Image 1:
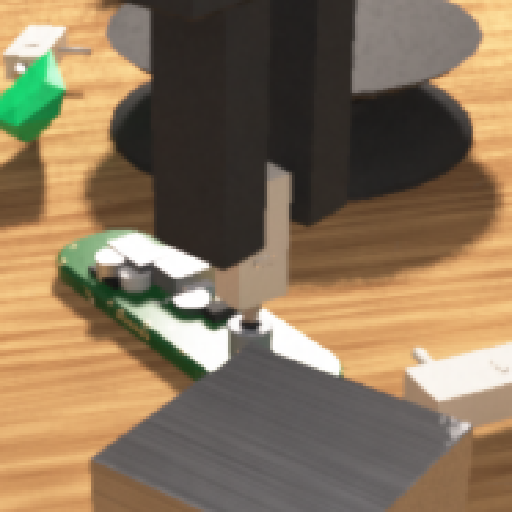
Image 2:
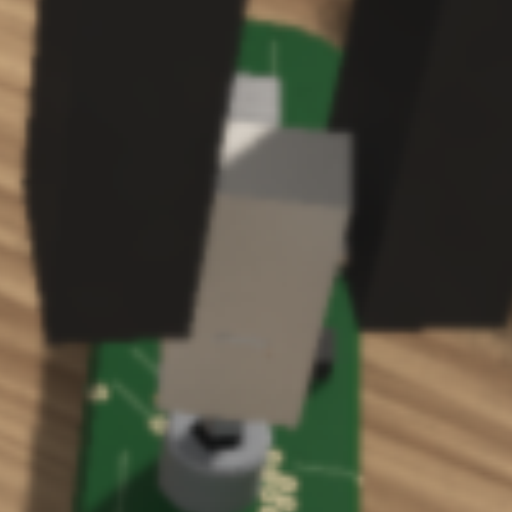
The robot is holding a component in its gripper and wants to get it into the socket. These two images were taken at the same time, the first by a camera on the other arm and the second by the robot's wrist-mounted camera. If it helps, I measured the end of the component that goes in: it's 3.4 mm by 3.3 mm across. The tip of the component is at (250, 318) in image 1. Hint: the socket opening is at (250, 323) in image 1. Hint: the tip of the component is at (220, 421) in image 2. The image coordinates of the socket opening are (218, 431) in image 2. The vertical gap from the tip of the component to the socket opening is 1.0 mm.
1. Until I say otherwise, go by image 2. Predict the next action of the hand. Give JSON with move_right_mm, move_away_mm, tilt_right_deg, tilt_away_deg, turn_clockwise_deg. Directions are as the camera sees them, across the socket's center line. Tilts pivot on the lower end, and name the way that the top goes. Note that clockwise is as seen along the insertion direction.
{"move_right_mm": 0.0, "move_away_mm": -0.2, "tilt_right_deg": 0, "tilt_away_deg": 0, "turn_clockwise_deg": 0}
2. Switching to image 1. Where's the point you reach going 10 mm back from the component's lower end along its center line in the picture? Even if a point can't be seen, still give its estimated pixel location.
(251, 267)
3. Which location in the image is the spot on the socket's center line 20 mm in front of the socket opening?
(251, 220)
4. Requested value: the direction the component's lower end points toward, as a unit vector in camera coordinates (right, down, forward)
[0.01, 0.88, 0.48]
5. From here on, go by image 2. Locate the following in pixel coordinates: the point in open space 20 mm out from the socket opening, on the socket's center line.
(253, 250)
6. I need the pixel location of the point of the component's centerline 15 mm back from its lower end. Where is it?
(247, 287)
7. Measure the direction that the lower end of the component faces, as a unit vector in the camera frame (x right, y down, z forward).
[0.03, 0.66, 0.75]
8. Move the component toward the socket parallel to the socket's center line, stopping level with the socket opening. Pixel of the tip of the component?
(218, 429)
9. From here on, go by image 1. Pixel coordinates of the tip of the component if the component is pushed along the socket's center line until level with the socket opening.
(250, 323)
